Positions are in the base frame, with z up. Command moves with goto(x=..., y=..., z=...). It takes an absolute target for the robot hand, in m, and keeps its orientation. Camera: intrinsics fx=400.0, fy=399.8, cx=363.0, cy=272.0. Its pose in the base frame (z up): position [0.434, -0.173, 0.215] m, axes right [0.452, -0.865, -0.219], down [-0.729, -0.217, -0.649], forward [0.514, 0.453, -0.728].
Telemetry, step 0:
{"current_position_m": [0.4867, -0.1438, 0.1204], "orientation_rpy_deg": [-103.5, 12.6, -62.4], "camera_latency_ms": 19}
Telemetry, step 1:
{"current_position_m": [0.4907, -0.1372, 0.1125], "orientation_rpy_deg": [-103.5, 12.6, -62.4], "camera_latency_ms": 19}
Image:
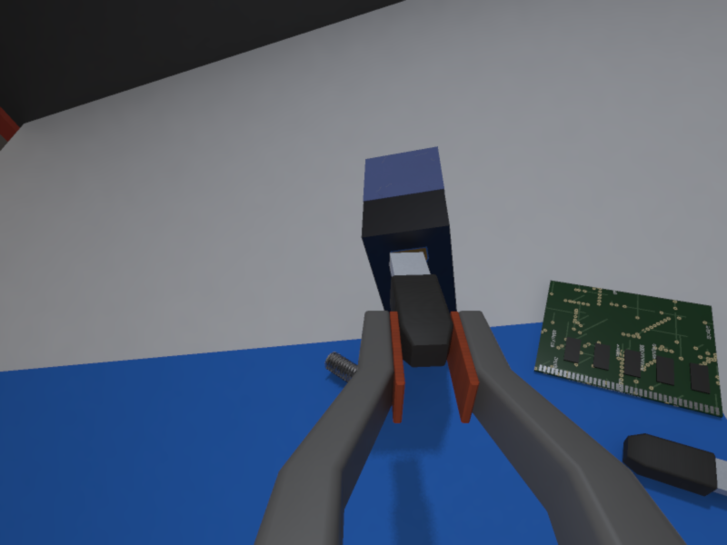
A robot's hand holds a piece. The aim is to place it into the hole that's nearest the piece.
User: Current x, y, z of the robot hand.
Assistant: [0.4907, -0.1372, 0.1125]
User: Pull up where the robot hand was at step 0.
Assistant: [0.4867, -0.1438, 0.1204]
